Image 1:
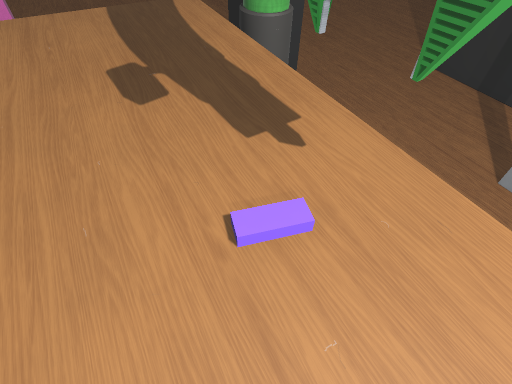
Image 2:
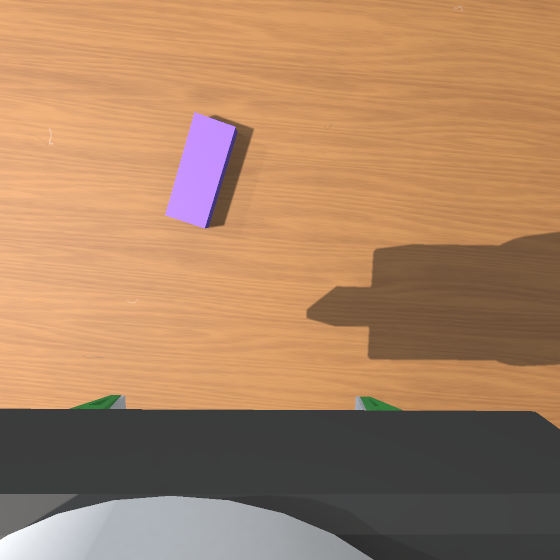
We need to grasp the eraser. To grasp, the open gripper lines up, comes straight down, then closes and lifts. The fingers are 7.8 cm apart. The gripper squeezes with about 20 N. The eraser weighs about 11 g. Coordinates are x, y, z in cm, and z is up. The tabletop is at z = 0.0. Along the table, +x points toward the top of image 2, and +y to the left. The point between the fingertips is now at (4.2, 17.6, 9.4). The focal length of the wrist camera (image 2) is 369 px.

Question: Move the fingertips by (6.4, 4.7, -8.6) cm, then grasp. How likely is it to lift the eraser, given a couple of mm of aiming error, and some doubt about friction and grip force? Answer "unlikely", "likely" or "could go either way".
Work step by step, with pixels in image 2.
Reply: Open fingertips: (93, 215) and (238, 217)
Their height above the table: 0.8 cm
Way in: clear.
The fingers overlap it by 0.3 cm from their tips.
They meet a corner or a slope.
That's too steep for friction to hold.
Answer: unlikely

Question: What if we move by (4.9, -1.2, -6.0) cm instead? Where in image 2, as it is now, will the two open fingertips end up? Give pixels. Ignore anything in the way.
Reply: (194, 245) and (356, 247)

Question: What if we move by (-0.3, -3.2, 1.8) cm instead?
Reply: (212, 440) and (473, 441)

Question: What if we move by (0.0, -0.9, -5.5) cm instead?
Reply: (190, 347) and (349, 348)

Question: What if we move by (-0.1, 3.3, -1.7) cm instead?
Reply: (57, 383) and (261, 384)

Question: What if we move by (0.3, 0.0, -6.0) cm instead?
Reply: (173, 338) and (328, 339)

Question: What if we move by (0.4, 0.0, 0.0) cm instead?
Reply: (125, 391) and (355, 392)

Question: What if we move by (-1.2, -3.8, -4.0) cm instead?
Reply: (246, 384) and (417, 385)
